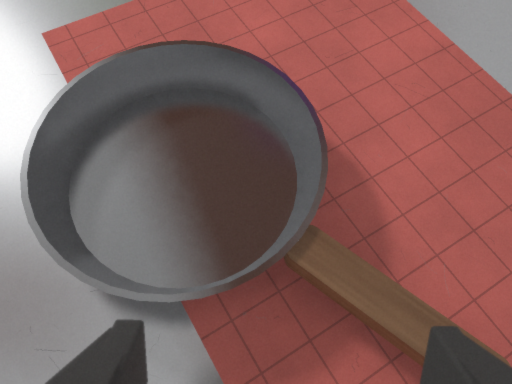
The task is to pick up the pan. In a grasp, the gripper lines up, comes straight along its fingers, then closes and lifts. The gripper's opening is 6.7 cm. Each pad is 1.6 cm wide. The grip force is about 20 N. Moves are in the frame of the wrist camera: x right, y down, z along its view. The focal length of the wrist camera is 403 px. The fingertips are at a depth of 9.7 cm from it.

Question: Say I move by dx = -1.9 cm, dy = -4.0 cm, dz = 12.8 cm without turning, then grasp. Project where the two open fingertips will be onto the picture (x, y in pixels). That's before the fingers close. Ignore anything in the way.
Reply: [175, 188] and [295, 191]

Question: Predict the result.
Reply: A finger hits the pan on the way in.

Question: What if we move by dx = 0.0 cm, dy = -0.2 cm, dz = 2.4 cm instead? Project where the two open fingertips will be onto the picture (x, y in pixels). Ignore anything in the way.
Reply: [168, 314] and [391, 319]

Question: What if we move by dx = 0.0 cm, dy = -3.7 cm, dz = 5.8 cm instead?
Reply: [187, 196] and [361, 200]
